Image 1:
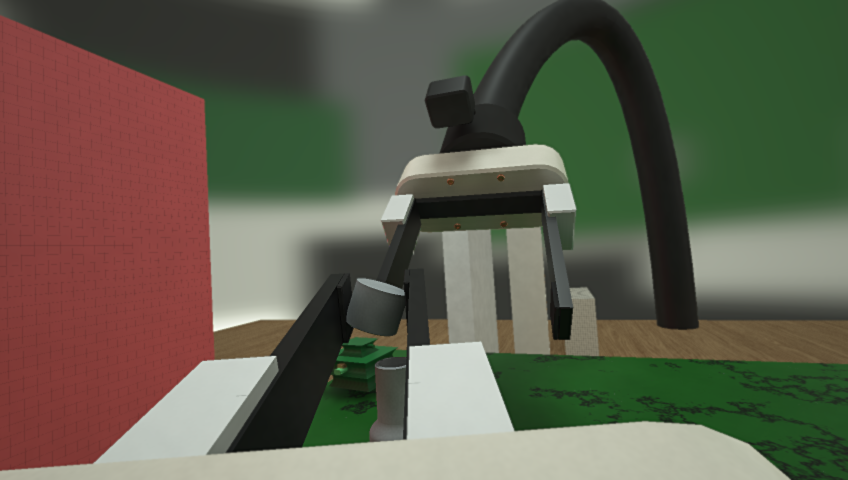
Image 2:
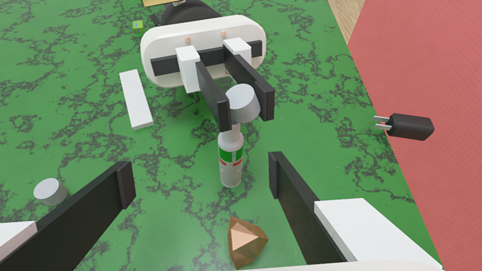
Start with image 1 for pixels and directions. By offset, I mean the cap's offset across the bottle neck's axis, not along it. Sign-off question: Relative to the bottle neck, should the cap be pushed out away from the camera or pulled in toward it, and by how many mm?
In toward the camera, 7.9 mm
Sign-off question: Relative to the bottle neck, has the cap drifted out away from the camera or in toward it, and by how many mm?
Out away from the camera, 7.9 mm
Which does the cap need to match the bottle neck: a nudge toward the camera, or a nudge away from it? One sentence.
It needs a nudge toward the camera.
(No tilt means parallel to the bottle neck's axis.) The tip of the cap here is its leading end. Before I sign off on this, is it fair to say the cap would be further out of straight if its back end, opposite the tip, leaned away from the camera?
No
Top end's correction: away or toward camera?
away
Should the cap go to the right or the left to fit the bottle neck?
It should go to the right.
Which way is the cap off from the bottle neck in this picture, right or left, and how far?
Left, 8.0 mm
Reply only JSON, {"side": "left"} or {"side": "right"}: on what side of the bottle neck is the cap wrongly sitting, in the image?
{"side": "left"}
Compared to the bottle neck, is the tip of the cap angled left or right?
Left.
